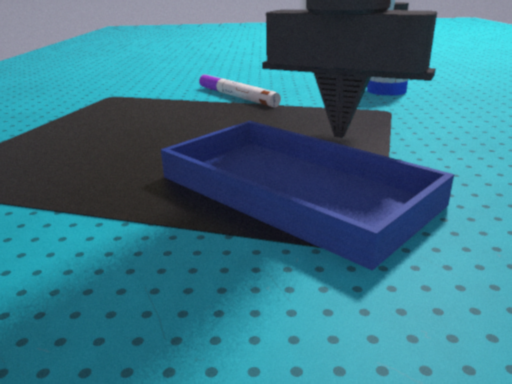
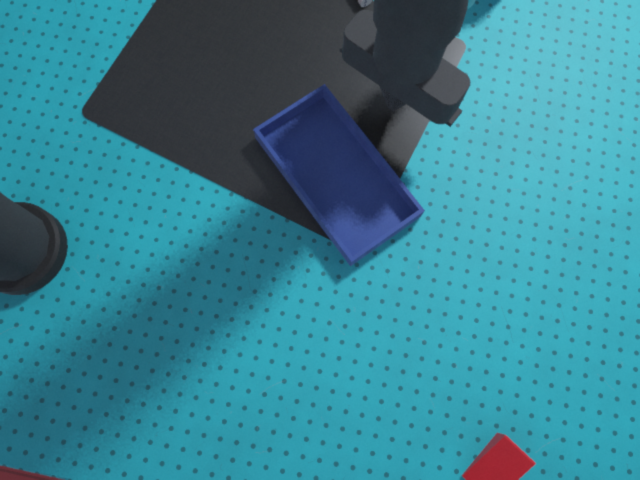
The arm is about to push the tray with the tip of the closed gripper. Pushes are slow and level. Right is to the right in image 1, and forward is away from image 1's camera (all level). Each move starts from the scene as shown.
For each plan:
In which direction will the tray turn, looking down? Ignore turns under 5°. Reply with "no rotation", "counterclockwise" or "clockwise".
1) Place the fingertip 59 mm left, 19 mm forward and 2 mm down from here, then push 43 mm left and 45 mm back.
counterclockwise
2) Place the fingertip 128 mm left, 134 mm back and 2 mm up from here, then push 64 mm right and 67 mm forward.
clockwise
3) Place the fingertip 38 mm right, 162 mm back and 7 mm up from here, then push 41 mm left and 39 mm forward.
no rotation
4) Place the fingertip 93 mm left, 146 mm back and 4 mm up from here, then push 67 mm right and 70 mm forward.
counterclockwise
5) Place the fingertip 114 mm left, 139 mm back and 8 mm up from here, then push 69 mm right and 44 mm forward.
counterclockwise
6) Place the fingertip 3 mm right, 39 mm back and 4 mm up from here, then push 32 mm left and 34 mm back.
no rotation
